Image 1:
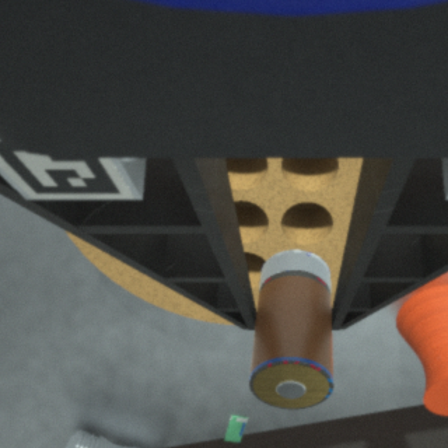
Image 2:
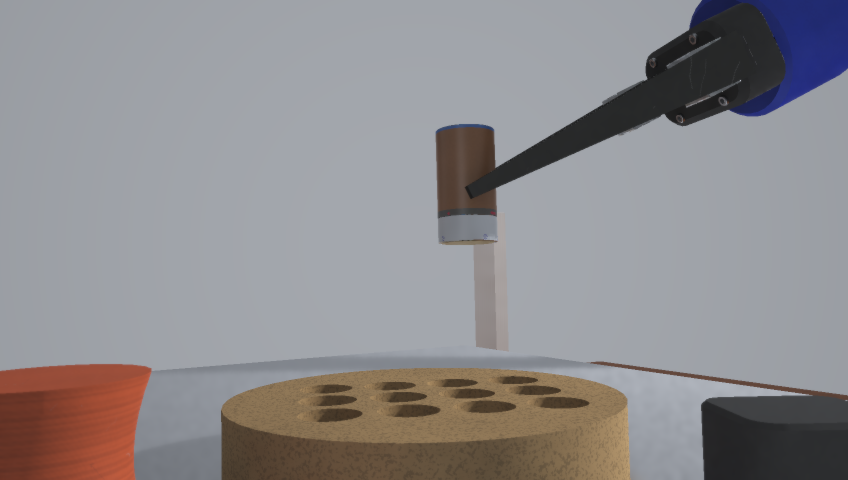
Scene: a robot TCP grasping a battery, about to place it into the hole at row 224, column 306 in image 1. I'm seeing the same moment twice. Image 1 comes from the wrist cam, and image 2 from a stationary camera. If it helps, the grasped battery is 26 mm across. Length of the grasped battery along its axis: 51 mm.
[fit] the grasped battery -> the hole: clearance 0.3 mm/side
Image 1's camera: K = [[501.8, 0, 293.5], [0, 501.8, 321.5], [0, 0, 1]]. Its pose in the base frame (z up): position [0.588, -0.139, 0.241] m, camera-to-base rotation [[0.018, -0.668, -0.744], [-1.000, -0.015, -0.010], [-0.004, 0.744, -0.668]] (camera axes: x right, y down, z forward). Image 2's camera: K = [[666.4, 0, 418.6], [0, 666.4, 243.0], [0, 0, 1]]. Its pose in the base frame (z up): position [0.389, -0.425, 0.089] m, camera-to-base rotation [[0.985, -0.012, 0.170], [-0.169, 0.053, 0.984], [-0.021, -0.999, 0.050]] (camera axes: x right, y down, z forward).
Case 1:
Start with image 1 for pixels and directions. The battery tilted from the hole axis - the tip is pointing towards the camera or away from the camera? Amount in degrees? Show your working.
If it were straight, the battery would be seen about 43° from end-on
It's seen about 43° from end-on
Its back end leans 43 - 43 = 0°
Answer: 0 degrees

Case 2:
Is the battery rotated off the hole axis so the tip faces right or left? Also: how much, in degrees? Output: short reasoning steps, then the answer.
Tip at (295, 276)
50 mm back along its center line: (291, 387)
If it were straight, that would be at (295, 387)
The difference has a component of 4.2 px left
At about 3.26 px/mm, that's 4.2 / 3.26 = 1.3 mm
Its back end leans asin(1.3 / 50) = 1° that way, so its tip points right
Answer: 1 degree right

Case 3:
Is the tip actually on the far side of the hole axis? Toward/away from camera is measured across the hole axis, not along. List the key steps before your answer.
Image 1: tip at (295, 276), hole at (306, 224)
Image 2: tip at (468, 243), hole at (408, 410)
Let g be the gap along the axis, d the offset away from image 1's camera, and s the offset to the right in image 1
s ≈ -5.0 mm
In image 1 it looks 19.0 mm out along the axis: 0.6 g + 0.8 d + 0.01 s = 19.0
In image 2 it looks 70.4 mm out along the axis: 0.98 g - 0.04 d - 0.19 s = 70.4
Solving: g = 69.7 mm, d = -28.5 mm
Answer: no

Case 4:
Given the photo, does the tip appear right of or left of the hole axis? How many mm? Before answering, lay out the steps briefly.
Tip at (295, 276), hole at (306, 224)
Gap along the axis ≈ 69.7 mm
Pushed straight in, it lands at (296, 173)
Its miss has a component of 10.3 px left
Scale that way ≈ 2.05 px/mm
Offset = 10.3 / 2.05 = 5.0 mm
Answer: 5.0 mm left
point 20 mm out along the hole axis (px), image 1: (307, 249)
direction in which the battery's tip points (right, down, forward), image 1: [0.03, -0.74, 0.67]
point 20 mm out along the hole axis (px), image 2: (407, 362)
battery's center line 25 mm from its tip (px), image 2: (466, 186)
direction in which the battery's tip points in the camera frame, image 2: [0.02, 1.00, -0.08]
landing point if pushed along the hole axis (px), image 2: (472, 404)
